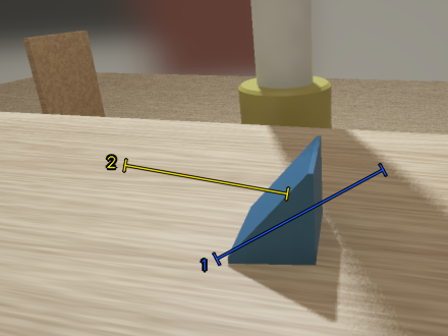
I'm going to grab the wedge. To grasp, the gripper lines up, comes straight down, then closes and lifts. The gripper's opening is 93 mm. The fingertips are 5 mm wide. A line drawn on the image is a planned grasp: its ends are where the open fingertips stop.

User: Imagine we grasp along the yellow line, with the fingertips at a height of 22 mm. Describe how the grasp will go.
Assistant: A finger hits the wedge on the way in.
